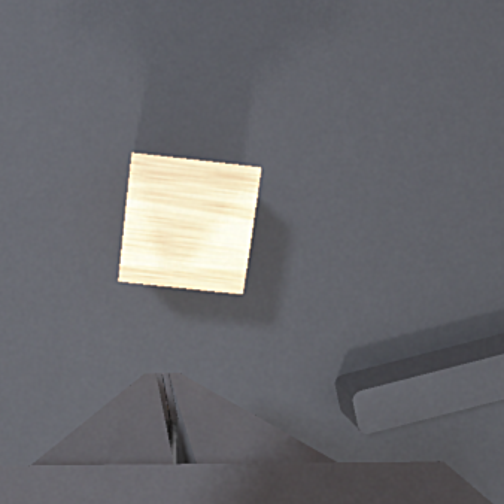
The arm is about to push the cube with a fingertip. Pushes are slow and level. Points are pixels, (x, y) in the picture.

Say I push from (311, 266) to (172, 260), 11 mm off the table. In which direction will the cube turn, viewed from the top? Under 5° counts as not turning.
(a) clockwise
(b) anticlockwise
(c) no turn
a
